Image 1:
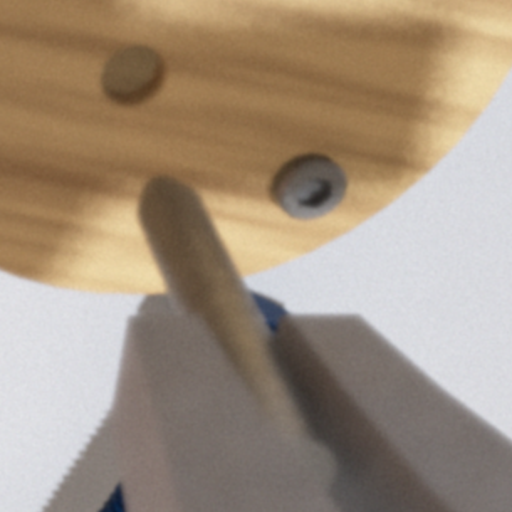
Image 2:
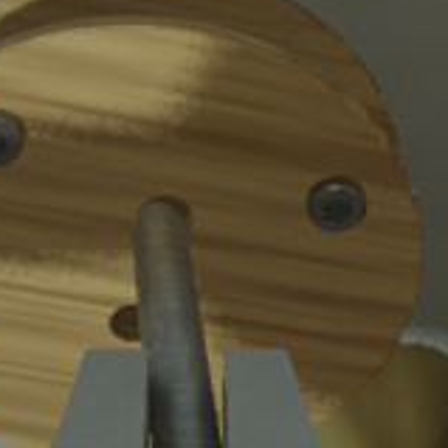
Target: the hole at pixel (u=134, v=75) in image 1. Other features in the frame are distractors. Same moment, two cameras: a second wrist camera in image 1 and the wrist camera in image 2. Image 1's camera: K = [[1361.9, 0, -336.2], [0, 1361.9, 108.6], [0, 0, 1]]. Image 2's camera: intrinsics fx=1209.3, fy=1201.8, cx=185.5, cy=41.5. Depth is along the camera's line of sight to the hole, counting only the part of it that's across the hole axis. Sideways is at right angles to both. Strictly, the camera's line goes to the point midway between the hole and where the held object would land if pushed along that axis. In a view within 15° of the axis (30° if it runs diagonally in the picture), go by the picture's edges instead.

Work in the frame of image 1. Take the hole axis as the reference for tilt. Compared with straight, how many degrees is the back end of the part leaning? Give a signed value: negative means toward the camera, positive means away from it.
-4°
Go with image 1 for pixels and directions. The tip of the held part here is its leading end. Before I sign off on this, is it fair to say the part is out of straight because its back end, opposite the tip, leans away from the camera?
No
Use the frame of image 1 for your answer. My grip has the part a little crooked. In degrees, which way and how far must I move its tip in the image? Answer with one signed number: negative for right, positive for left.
4°
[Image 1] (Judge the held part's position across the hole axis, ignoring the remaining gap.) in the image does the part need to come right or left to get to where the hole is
right
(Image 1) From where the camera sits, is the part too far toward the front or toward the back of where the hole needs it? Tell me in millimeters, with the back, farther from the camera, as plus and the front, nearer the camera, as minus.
+6 mm
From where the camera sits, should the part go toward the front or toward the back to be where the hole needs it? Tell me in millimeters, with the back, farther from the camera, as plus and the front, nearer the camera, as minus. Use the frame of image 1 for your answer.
-6 mm
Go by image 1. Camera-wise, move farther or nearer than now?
Nearer
